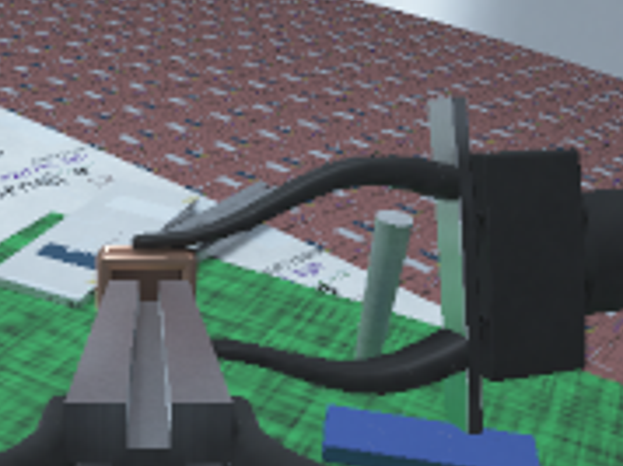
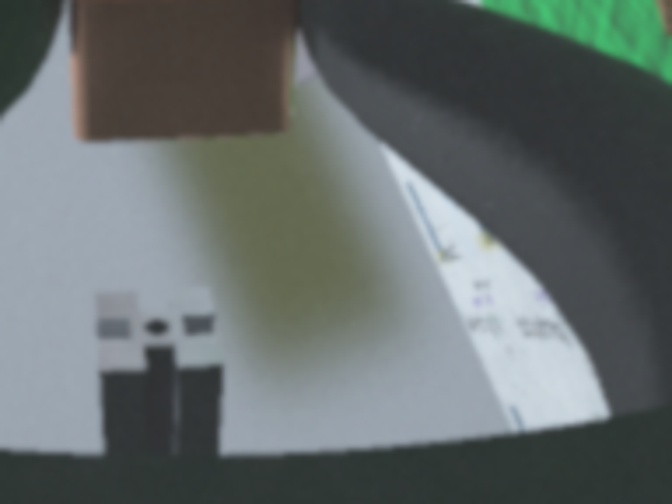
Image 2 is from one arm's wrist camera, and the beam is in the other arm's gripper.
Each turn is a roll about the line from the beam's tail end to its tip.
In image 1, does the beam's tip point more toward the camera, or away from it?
away
